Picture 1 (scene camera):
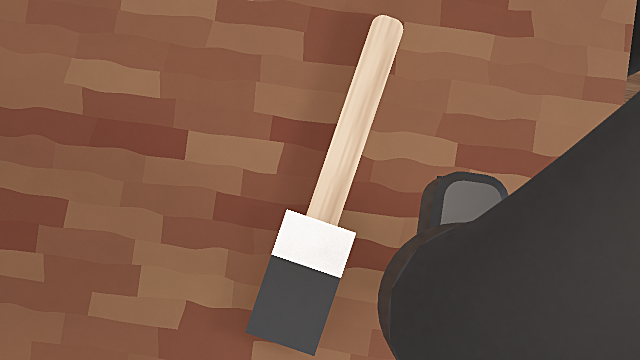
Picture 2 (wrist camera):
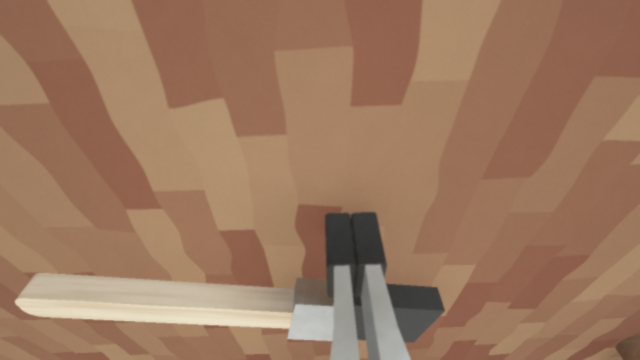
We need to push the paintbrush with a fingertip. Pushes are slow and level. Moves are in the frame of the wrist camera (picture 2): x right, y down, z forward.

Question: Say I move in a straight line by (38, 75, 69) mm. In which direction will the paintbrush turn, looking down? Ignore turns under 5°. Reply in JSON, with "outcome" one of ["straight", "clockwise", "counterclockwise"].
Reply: {"outcome": "clockwise"}

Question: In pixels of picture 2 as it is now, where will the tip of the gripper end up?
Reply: (401, 335)

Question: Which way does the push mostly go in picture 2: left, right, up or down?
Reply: down

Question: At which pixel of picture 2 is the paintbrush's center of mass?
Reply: (278, 308)

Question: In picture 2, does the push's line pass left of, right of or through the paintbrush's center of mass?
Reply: Right of it
